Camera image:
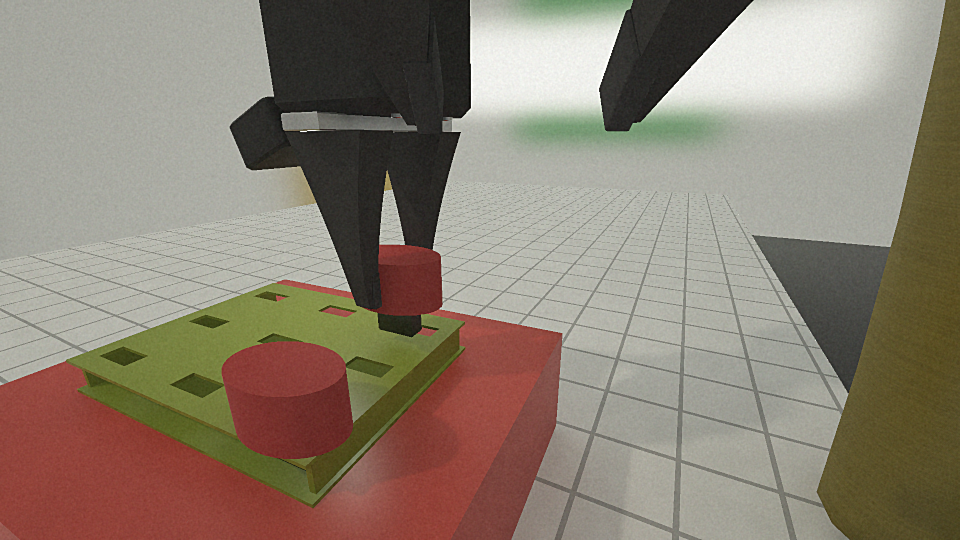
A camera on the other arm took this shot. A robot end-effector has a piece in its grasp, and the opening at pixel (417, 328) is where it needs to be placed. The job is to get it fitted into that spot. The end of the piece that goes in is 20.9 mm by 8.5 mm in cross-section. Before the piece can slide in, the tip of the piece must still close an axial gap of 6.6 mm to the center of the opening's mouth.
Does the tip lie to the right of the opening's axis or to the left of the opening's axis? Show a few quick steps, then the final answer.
Tip at (400, 330), opening at (417, 328)
Gap along the axis ≈ 6.6 mm
Pushed straight in, it lands at (401, 341)
Its miss has a component of 17.1 px left
Scale that way ≈ 1.89 px/mm
Offset = 17.1 / 1.89 = 9.0 mm
Answer: Left
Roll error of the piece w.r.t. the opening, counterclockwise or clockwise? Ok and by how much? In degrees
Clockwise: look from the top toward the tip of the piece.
Clockwise, 1 degree
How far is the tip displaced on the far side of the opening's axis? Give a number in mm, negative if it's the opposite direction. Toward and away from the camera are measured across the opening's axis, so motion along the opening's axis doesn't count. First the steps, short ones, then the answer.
Tip at (400, 330), opening at (417, 328)
Gap along the axis ≈ 6.6 mm
Pushed straight in, it lands at (401, 341)
Its miss has a component of 11.2 px to the near side
Scale that way ≈ 0.87 px/mm
Offset = 11.2 / 0.87 = 12.9 mm
Answer: -12.9
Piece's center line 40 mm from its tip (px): (394, 255)
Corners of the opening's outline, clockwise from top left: (395, 328), (405, 321), (439, 328), (430, 336)
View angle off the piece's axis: 63 degrees
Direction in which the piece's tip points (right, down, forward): [0.00, 0.95, 0.32]
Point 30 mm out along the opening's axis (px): (414, 277)
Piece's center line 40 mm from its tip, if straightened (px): (394, 255)
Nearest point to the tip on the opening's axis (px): (416, 317)
